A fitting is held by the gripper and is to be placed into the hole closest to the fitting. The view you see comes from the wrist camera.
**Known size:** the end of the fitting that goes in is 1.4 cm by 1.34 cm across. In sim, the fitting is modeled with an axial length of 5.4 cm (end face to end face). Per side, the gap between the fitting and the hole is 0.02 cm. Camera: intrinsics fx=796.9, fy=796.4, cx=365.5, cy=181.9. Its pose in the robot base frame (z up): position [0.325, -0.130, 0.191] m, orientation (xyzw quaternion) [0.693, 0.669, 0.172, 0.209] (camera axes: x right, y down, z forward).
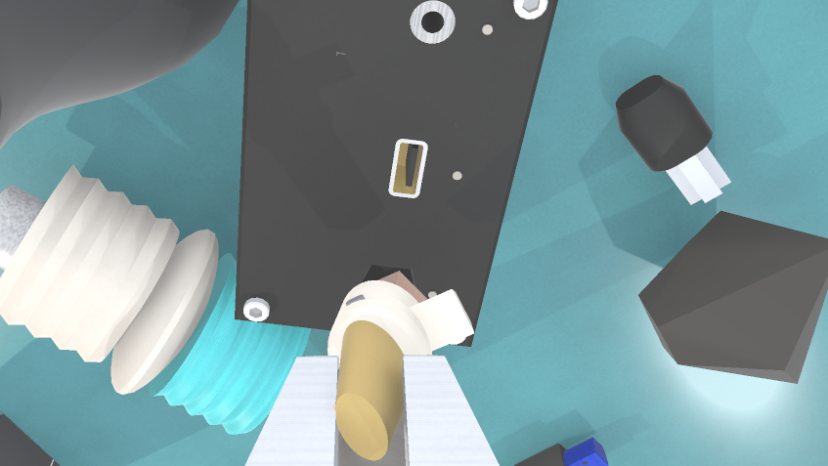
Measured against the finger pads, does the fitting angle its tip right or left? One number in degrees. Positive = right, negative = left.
7
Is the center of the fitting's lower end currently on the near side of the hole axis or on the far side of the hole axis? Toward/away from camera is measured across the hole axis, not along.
Near side
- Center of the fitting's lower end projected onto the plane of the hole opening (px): (394, 264)
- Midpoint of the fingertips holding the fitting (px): (370, 369)
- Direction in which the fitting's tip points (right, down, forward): [0.13, -0.21, 0.97]
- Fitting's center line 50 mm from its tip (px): (364, 415)
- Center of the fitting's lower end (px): (394, 301)
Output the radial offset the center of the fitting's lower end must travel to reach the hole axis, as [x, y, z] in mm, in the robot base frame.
[7.1, -1.8, 0.0]
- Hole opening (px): (387, 288)
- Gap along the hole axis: 13.1 mm
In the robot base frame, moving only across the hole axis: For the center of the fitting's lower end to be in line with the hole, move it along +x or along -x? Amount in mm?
+x, 7.1 mm
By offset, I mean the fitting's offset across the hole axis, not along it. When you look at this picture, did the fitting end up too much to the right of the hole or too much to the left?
right
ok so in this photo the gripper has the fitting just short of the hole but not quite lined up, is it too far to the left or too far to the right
too far to the right
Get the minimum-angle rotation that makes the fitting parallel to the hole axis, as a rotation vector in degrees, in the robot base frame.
[-4, 19, 0]
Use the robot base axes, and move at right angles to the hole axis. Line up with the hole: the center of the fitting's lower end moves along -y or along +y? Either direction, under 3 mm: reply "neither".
neither
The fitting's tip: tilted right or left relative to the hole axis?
Right
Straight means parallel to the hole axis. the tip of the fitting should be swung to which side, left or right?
left
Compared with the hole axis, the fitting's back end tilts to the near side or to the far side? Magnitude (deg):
Near side, 19°
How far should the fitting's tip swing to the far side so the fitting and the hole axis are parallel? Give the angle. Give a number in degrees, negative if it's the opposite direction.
-19
